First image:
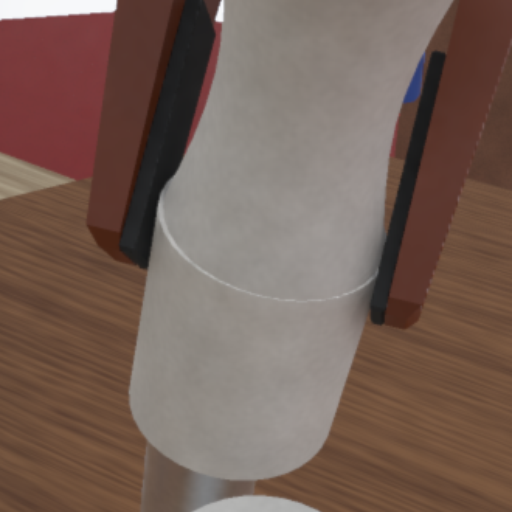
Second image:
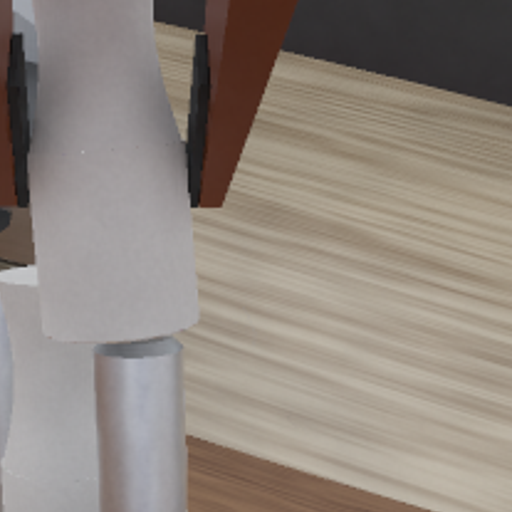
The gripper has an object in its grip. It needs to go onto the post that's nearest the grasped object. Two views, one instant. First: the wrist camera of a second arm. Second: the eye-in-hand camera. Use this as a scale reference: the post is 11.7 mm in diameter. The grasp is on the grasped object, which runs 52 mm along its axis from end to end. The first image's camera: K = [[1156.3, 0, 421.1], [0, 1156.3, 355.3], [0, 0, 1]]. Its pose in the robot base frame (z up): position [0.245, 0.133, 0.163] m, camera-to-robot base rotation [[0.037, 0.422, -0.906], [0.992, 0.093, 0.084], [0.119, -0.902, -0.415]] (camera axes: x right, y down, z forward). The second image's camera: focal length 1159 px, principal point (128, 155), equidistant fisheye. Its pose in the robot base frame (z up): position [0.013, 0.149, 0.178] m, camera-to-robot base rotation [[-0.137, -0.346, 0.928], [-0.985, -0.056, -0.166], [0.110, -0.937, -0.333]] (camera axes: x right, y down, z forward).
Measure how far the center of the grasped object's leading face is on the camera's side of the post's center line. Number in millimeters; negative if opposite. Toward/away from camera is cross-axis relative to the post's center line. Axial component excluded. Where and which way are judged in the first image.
0.3
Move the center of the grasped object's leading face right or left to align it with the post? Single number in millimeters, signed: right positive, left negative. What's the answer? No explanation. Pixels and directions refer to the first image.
-2.1
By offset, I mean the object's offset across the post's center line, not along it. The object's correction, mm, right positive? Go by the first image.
-2.1 mm
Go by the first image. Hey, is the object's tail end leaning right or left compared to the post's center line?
right
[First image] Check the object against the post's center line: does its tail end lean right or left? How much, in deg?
right, 3°
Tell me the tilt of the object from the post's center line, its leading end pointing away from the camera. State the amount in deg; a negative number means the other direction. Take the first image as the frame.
1
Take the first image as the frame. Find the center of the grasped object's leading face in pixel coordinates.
(231, 404)
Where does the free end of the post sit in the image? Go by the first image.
(209, 408)
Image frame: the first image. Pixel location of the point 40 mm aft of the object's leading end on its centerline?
(317, 51)
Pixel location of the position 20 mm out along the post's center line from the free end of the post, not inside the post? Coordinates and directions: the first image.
(232, 253)
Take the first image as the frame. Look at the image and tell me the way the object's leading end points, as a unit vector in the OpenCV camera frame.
[-0.27, 0.71, 0.65]
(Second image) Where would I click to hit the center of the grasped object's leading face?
(121, 326)
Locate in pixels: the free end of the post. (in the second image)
(138, 336)
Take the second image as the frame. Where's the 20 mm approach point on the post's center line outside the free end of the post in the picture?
(133, 181)
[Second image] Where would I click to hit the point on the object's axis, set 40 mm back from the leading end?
(93, 13)
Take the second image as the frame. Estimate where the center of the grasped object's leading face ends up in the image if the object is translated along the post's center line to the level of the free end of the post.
(121, 337)
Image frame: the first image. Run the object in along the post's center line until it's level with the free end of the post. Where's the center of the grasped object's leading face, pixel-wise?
(230, 413)
